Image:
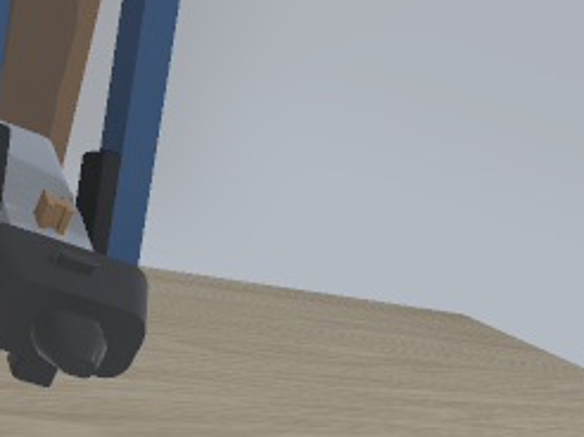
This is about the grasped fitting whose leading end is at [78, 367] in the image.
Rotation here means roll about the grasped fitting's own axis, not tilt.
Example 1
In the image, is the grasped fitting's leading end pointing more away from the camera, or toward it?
toward
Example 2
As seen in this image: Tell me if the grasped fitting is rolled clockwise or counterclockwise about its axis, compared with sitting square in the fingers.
clockwise
